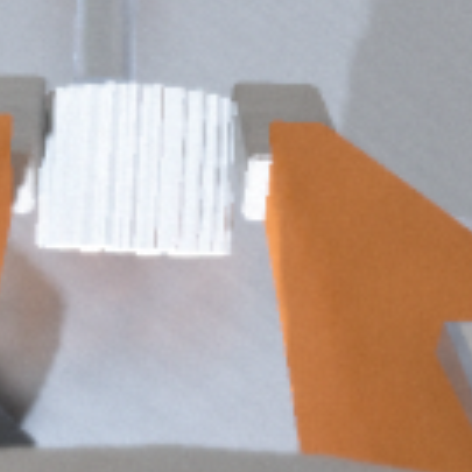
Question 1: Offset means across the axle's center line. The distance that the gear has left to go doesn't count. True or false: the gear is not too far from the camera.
True
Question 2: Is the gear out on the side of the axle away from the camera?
No
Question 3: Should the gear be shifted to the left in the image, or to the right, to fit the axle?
It should be shifted to the left.
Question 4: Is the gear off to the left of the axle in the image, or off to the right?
It's off to the right.
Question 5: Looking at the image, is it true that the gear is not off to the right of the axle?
No
